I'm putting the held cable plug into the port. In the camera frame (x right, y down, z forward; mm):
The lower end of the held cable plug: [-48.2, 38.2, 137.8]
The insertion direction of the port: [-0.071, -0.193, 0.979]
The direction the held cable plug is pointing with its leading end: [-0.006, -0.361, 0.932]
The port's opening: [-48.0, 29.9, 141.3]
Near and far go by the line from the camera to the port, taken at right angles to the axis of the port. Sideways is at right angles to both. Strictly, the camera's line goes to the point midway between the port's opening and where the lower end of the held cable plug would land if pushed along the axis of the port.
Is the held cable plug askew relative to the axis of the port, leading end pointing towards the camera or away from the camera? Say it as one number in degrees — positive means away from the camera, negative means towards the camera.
-10
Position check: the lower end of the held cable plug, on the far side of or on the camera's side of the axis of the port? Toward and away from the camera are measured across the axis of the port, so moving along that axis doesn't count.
Far side
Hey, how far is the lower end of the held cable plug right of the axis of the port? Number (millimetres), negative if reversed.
3.5
